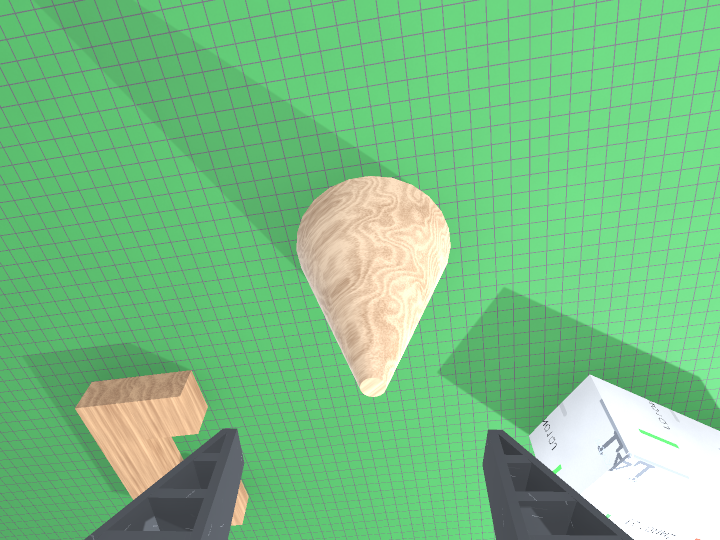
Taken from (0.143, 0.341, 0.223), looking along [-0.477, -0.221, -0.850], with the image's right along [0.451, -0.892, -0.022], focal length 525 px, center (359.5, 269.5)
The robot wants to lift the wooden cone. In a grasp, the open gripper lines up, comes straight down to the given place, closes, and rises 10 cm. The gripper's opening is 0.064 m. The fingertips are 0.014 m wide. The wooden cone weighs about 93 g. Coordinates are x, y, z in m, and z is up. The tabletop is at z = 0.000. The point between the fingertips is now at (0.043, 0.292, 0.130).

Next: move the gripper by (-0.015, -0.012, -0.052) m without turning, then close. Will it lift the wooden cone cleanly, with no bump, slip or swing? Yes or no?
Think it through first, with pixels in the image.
Open fingertips: (287, 365) and (462, 365)
Their height above the table: 0.078 m
Way in: clear.
The fingers overlap it by 0.016 m from their tips.
Width at the pads: 0.019 m
Once gripped, the pads press on it about 20° from head-on.
Weight: about 93 g
Center of mass: (373, 278), 0.004 m horizontally from the middle of where it's gripped
The pads can hold that.
Answer: Yes
